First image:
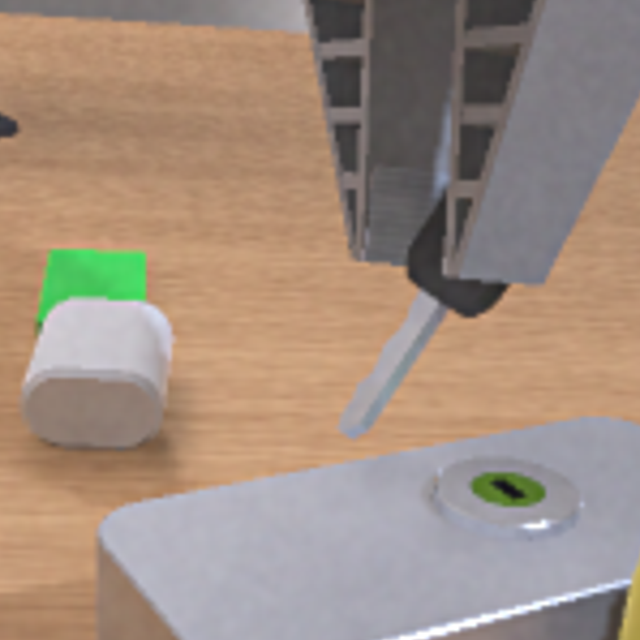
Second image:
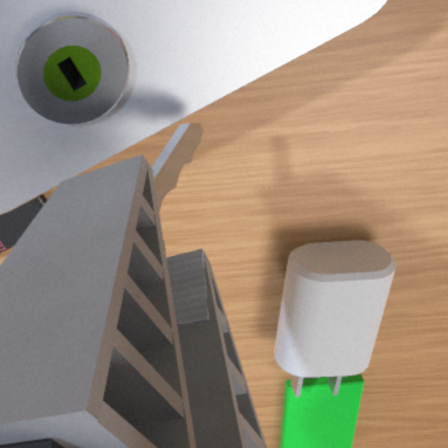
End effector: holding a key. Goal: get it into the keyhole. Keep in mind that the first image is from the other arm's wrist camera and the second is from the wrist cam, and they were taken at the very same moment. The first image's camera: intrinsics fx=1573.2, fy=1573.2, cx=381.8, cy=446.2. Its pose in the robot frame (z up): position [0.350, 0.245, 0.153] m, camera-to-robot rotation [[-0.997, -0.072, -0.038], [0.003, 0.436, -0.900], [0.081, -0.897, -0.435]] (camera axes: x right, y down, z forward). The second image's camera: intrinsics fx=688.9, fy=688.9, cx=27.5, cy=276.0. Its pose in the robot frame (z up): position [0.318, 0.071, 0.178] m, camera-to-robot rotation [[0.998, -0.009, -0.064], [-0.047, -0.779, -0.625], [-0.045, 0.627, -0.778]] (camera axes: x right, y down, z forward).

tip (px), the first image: [344, 433]
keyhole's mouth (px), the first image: [508, 489]
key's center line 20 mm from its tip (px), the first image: [409, 337]
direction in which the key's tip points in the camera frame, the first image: [-0.56, 0.82, 0.11]
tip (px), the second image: [196, 127]
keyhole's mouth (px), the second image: [72, 74]
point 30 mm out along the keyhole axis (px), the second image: [72, 139]
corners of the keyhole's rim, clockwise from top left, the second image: [56, 64], [69, 56], [87, 83], [74, 91]
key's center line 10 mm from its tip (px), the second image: [177, 156]
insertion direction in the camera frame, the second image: [0.04, -0.63, 0.78]
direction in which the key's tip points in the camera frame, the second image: [0.51, -0.73, 0.45]
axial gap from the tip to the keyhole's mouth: 2 mm
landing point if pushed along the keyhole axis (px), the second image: [195, 122]
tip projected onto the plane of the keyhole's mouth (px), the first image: [344, 445]

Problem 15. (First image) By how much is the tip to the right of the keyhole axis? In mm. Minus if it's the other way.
-29

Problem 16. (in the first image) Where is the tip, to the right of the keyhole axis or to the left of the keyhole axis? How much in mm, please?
left, 29 mm

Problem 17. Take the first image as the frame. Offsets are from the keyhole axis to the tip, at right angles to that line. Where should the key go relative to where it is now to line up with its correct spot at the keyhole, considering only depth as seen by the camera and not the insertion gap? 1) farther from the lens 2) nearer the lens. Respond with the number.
2

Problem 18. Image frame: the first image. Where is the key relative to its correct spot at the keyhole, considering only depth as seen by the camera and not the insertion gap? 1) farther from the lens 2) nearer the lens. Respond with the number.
1

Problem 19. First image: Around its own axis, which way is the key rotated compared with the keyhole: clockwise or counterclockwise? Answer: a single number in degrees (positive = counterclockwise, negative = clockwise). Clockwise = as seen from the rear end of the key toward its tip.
-2

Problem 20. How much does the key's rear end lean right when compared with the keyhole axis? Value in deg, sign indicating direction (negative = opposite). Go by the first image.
28

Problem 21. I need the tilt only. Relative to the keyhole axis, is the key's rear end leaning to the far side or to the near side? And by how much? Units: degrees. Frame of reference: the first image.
far side, 20°

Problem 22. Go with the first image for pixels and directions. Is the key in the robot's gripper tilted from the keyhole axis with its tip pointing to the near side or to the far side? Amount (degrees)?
near side, 20°
